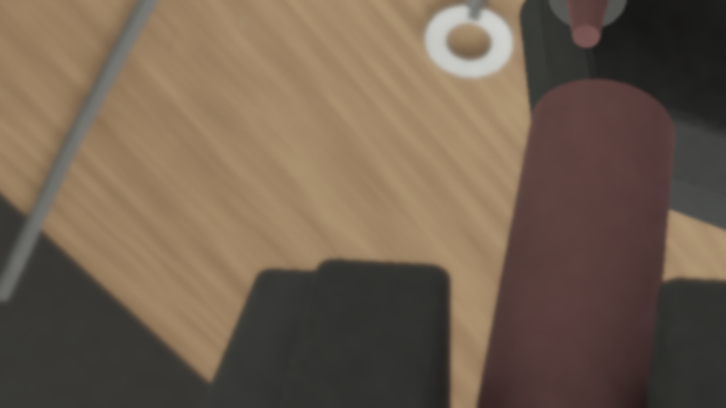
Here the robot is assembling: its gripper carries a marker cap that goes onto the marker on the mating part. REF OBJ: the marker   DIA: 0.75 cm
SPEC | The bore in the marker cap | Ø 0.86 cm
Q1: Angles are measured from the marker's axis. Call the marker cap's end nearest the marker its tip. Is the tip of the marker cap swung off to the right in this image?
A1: Yes.

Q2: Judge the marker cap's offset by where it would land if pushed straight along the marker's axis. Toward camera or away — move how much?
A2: 1.0 mm toward the camera.

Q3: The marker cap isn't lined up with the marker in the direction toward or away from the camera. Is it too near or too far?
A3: Too far

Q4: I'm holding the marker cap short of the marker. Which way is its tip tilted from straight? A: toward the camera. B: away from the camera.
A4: A

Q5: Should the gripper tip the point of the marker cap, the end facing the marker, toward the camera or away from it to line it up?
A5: Away from it

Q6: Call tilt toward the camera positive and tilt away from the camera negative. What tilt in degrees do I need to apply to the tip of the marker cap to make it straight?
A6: -8°

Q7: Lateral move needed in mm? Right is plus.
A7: -1.5 mm

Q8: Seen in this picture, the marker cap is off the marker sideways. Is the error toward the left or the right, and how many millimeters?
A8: Toward the right, 1.5 mm

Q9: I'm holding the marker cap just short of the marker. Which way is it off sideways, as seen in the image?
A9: Right.
